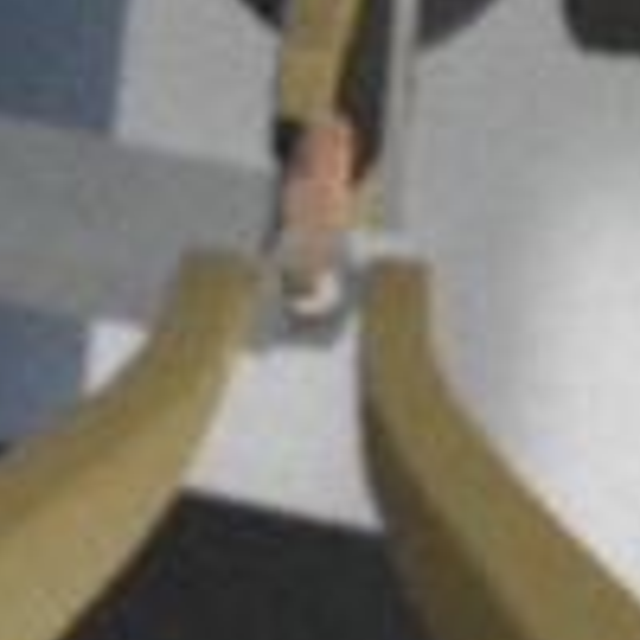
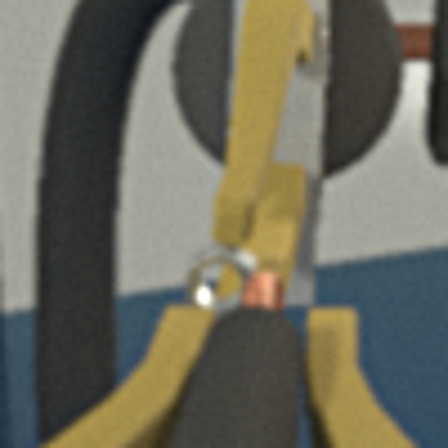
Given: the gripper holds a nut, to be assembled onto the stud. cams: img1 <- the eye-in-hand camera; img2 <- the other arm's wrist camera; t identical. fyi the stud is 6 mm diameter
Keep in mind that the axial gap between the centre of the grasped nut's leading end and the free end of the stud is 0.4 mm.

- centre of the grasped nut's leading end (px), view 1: (310, 276)
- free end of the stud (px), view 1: (311, 206)
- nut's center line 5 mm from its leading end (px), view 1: (304, 297)
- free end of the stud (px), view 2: (265, 291)
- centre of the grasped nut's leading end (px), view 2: (219, 287)
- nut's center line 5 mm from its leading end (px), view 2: (223, 276)
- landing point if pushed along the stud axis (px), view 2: (219, 288)
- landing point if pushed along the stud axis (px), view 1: (311, 274)
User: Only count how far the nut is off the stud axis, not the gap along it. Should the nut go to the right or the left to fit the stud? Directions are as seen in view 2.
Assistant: It should go to the right.
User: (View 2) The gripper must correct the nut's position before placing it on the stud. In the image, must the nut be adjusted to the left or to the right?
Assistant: To the right
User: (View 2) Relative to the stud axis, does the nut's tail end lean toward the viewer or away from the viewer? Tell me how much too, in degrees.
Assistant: Can't tell exactly from this view: probably between 14° toward and 15° away. A closer look or another angle would help.
